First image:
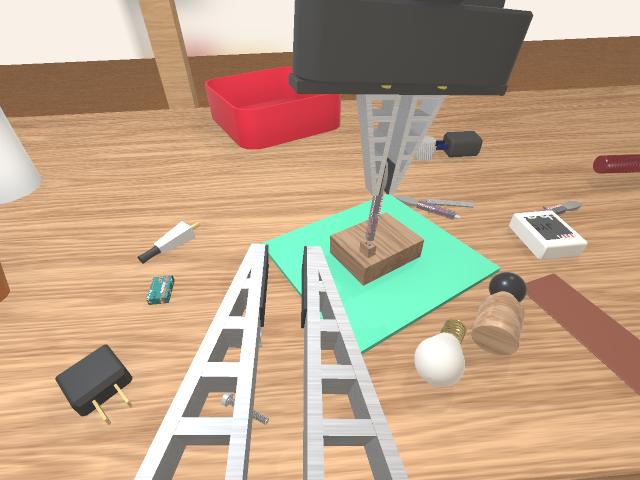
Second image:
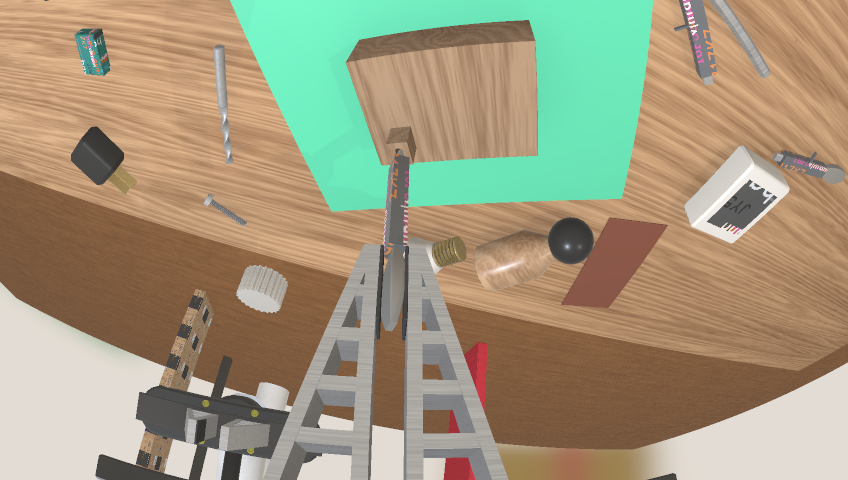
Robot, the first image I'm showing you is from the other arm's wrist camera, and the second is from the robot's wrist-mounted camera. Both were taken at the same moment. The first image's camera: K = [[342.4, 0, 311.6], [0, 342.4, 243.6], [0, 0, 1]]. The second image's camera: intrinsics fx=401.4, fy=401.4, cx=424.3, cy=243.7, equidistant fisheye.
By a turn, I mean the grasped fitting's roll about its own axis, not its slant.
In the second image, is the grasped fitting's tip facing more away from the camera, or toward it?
Away
